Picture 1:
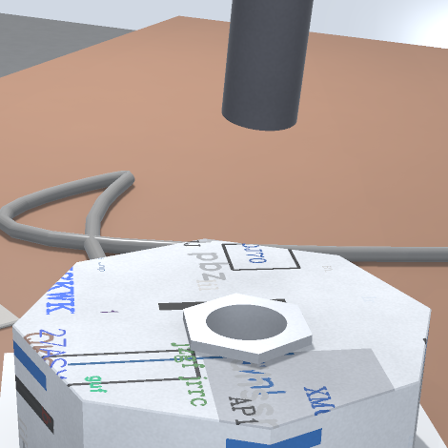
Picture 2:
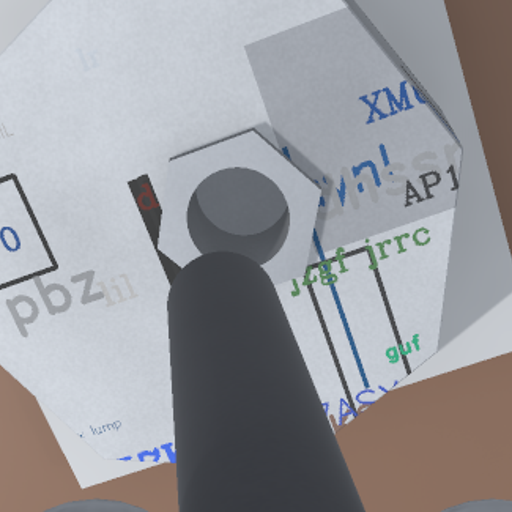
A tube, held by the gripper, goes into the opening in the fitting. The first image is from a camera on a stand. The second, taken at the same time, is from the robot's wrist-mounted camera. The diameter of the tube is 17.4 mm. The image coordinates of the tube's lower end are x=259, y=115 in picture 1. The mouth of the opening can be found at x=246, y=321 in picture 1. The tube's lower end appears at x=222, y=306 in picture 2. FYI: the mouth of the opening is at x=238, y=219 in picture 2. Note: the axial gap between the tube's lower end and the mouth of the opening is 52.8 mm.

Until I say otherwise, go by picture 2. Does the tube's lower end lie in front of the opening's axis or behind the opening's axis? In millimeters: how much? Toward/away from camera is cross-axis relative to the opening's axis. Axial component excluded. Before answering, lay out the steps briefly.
Picture 2: tip at x=222, y=306, opening at x=238, y=219
Picture 1: tip at x=259, y=115, opening at x=246, y=321
Let g be the gap along the axis, d the offset away from picture 2's camera, and s the offset to the right in picture 2
s ≈ -0.4 mm
In picture 2 it looks 13.5 mm out along the axis: 0.27 g + 0.96 d = 13.5
In picture 1 it looks 47.4 mm out along the axis: 0.9 g + 0.14 d - 0.42 s = 47.4
Solving: g = 52.6 mm, d = -0.7 mm
=> In front, 0.7 mm
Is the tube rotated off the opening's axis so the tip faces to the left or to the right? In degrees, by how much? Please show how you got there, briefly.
Tip at x=222, y=306
50 mm back along its center line: x=246, y=414
If it were straight, that would be at x=200, y=447
The difference has a component of 40.3 px to the right
At about 8.38 px/mm, that's 40.3 / 8.38 = 4.8 mm
Its back end leans asin(4.8 / 50) = 6° that way, so its tip points to the left
=> Left, 6°
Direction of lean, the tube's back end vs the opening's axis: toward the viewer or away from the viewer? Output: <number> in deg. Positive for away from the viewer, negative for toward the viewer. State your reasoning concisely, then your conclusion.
Tip at x=222, y=306
50 mm back along its center line: x=246, y=414
If it were straight, that would be at x=200, y=447
The difference has a component of 38.8 px toward the viewer
At about 7.55 px/mm, that's 38.8 / 7.55 = 5.1 mm
Its back end leans asin(5.1 / 50) = 6° that way, so its tip points away from the viewer
=> -6
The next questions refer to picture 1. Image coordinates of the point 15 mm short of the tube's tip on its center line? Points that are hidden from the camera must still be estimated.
x=266, y=52
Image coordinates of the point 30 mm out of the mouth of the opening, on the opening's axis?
x=251, y=208
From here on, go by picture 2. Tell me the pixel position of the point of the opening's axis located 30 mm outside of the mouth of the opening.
x=231, y=267
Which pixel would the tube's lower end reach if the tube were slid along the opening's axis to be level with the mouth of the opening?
x=237, y=215
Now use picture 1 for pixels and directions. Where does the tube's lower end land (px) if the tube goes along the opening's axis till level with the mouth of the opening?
x=250, y=321
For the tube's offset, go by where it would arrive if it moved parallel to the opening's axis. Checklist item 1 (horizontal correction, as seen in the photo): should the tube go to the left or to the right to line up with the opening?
Left
